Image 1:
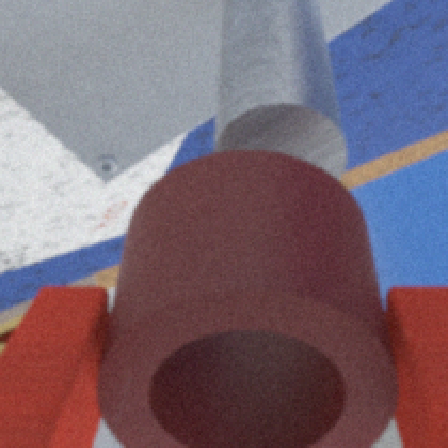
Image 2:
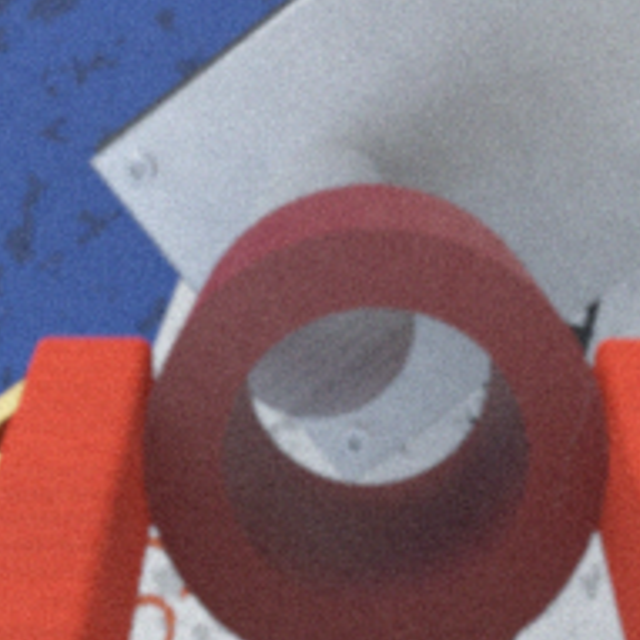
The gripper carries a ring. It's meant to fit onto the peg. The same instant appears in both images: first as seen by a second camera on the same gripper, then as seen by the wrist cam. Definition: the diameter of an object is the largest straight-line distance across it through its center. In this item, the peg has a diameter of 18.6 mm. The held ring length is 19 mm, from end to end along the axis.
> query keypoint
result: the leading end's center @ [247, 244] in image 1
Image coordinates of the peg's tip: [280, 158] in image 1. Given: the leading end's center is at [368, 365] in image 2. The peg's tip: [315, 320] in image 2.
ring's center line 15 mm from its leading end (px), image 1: [247, 359]
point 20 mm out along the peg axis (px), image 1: [287, 276]
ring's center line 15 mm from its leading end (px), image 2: [373, 435]
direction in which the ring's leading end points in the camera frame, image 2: [0.00, -0.06, 1.00]
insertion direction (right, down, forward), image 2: [0.00, -0.06, 1.00]
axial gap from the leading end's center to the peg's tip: 14.9 mm
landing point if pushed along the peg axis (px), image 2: [364, 316]
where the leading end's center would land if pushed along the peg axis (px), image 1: [247, 161]
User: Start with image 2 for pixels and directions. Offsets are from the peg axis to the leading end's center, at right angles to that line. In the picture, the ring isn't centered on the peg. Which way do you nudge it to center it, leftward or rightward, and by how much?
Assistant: Leftward, 4.5 mm
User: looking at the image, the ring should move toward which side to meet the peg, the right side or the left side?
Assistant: the left side
